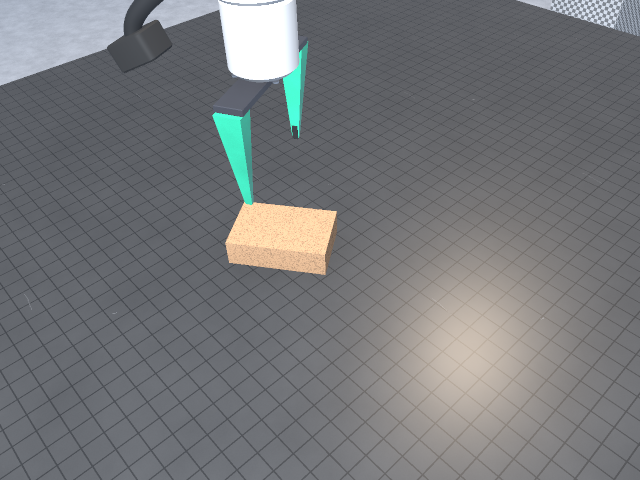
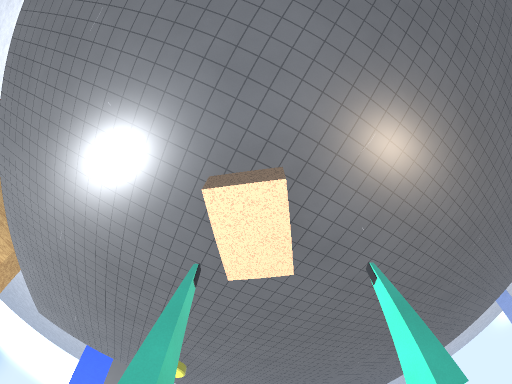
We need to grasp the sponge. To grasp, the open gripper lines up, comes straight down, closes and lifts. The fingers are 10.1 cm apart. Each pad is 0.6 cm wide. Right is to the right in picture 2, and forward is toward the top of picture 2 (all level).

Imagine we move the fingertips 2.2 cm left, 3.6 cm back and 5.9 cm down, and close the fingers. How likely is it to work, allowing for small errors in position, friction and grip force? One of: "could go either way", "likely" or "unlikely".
likely

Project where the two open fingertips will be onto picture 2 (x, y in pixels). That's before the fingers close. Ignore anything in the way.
[196, 249] and [309, 251]

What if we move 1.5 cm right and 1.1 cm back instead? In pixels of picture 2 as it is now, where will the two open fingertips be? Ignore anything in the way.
[226, 280] and [381, 275]

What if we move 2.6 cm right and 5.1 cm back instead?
[246, 317] and [375, 309]

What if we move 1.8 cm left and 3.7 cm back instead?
[184, 302] and [328, 304]

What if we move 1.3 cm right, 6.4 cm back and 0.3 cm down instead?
[231, 323] and [356, 318]

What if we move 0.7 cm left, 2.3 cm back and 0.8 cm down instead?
[198, 281] and [344, 282]

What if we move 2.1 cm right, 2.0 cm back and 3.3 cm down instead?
[241, 256] and [368, 254]

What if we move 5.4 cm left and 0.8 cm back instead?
[126, 266] and [279, 279]

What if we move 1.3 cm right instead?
[222, 268] and [384, 263]
